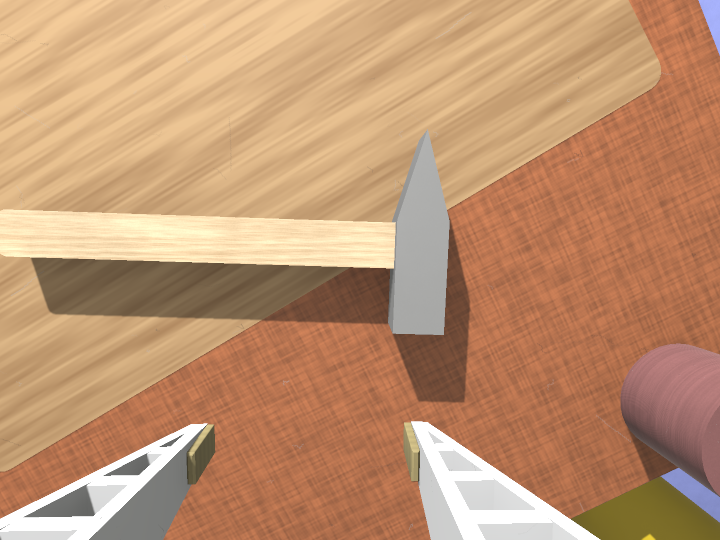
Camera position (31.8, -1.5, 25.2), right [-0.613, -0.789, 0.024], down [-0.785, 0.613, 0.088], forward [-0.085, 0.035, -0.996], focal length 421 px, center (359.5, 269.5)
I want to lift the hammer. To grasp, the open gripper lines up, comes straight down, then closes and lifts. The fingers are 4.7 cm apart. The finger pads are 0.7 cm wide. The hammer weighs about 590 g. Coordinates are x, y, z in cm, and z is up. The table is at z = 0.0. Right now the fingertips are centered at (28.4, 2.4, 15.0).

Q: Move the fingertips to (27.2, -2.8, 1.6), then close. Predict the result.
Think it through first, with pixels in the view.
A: Open fingertips: (376, 283) and (458, 282)
Their height above the table: 1.6 cm
Way in: clear.
The fingers overlap it by 1.2 cm from their tips.
Width at the pads: 2.7 cm
Once gripped, the pads press on it head-on.
Weight: about 590 g
Center of mass: (393, 251), 2.2 cm horizontally from the middle of where it's gripped
The pads can hold that.
Answer: It's held firmly, and lifts cleanly.

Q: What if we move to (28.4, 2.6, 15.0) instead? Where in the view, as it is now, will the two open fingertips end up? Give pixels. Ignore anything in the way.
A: (211, 441) and (399, 439)

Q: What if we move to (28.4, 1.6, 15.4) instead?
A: (236, 425) and (431, 423)

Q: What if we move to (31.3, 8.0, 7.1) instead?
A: (131, 376) and (240, 376)

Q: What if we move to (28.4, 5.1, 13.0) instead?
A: (168, 457) and (325, 456)

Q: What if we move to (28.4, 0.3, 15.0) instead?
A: (284, 385) and (473, 384)

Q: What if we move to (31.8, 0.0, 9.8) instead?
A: (254, 257) and (383, 257)
